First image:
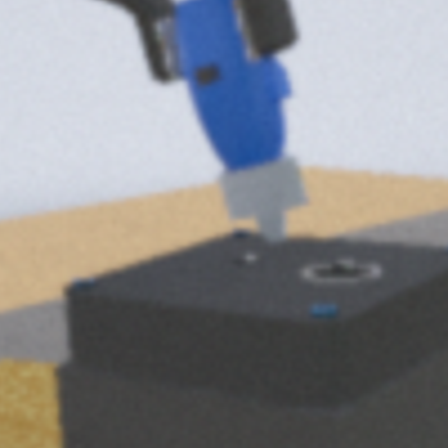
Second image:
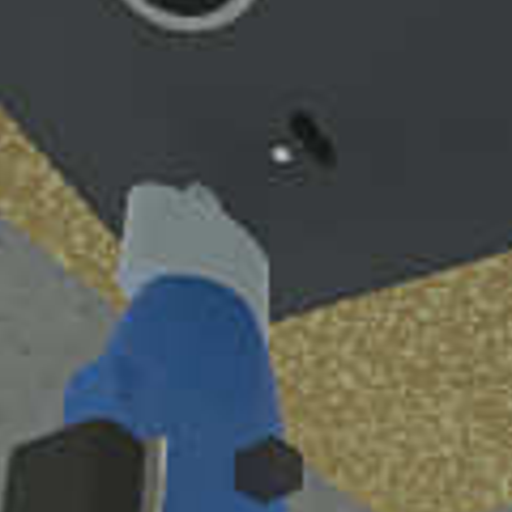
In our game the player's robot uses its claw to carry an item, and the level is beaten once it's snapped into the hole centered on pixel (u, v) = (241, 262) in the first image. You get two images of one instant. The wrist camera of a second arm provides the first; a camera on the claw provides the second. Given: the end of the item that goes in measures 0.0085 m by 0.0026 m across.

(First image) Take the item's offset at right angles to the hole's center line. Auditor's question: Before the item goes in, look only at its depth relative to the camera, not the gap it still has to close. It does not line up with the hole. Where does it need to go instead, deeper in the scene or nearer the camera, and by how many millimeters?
Nearer the camera, 13 mm
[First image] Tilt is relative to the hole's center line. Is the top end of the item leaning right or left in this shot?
Left.
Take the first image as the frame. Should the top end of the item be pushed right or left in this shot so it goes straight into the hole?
Right.
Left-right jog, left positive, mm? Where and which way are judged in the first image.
9 mm
